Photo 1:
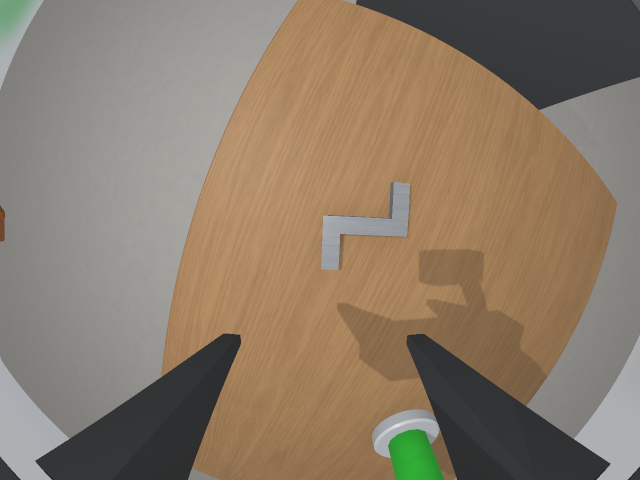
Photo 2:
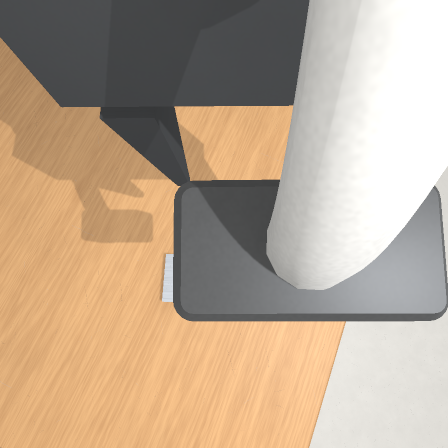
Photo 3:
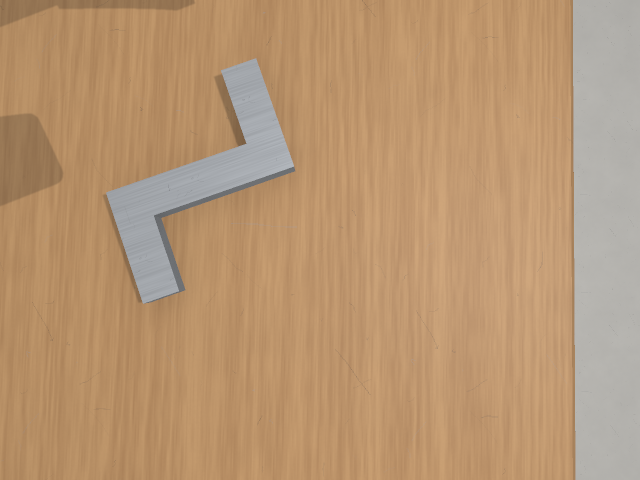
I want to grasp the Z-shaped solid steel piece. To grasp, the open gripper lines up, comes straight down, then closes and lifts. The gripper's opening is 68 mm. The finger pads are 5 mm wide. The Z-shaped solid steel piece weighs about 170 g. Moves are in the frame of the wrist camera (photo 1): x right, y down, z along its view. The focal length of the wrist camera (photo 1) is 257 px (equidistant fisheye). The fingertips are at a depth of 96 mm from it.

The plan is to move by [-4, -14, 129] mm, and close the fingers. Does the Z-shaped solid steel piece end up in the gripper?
No.

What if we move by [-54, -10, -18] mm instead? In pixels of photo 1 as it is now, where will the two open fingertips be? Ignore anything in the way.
[111, 313] and [262, 334]

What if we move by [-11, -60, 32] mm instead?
[237, 201] and [368, 200]
